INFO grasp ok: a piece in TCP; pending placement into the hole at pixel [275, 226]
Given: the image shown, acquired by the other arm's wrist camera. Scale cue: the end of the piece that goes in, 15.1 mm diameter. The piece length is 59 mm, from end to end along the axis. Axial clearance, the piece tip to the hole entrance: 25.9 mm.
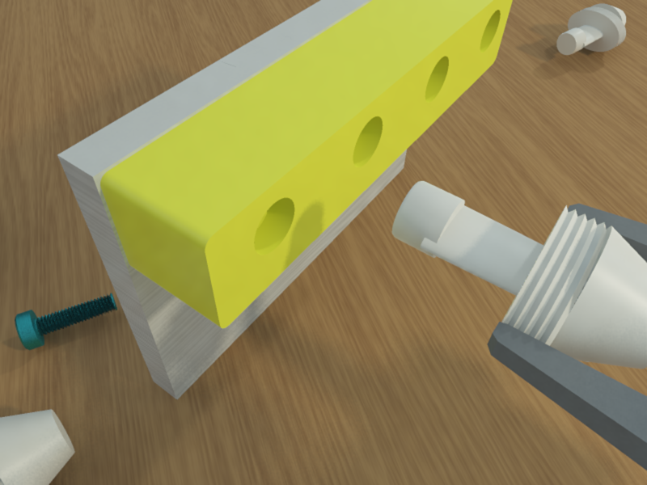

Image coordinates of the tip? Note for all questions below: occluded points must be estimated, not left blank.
[407, 208]
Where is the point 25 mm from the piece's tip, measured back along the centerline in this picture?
[504, 256]
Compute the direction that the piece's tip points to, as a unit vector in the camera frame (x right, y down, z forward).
[-0.83, -0.46, 0.33]
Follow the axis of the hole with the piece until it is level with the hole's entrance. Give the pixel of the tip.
[320, 165]
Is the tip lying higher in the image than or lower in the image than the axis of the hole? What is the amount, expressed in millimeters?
18.9 mm higher
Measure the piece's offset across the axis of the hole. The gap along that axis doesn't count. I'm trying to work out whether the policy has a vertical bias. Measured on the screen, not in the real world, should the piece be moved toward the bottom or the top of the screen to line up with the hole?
Bottom
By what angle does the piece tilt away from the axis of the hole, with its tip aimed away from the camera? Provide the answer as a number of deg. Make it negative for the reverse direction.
-3
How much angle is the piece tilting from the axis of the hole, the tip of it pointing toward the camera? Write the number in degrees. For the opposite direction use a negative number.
3
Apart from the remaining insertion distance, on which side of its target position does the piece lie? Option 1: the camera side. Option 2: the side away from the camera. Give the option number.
2
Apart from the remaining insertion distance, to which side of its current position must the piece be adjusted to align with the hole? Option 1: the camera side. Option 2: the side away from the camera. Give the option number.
1
